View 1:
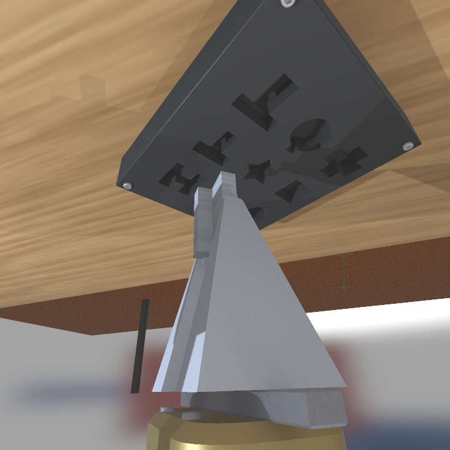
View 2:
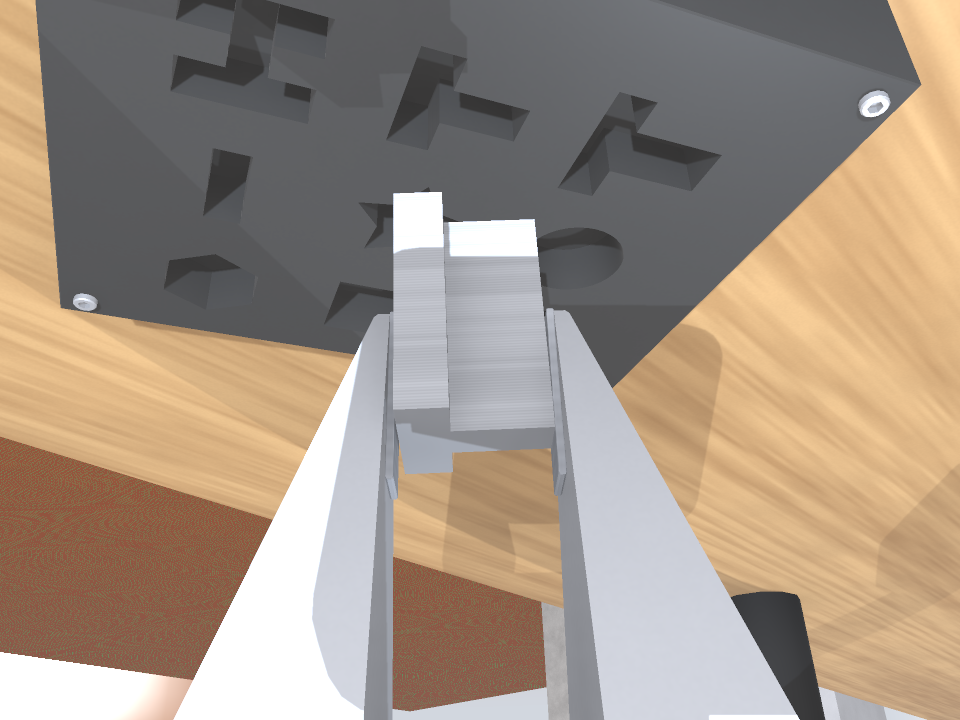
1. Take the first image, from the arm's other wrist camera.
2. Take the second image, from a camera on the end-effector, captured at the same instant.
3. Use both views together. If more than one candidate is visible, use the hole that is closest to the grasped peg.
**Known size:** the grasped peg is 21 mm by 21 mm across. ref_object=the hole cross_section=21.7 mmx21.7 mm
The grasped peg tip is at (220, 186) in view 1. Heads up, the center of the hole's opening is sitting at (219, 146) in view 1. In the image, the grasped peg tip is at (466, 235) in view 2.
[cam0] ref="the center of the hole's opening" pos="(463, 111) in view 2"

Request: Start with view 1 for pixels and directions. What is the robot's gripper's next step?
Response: Twist the grasped peg 20 degrees clockwise, as seen from its back end. Then slide it straight in.
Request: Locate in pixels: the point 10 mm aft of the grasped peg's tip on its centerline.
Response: (221, 202)
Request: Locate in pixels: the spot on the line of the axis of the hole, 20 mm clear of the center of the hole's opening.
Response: (220, 175)
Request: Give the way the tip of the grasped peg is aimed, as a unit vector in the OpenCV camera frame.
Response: [-0.04, -0.85, 0.52]
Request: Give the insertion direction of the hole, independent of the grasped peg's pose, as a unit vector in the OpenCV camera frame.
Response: [-0.03, -0.86, 0.51]
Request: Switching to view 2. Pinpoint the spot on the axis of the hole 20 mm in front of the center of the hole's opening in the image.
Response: (465, 200)
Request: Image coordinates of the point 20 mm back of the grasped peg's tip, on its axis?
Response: (471, 345)
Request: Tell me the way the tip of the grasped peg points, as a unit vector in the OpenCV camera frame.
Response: [-0.05, -0.87, 0.50]
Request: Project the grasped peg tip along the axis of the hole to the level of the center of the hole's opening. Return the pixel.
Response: (463, 111)
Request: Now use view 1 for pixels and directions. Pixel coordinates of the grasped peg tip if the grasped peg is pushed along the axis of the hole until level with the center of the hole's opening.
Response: (219, 147)
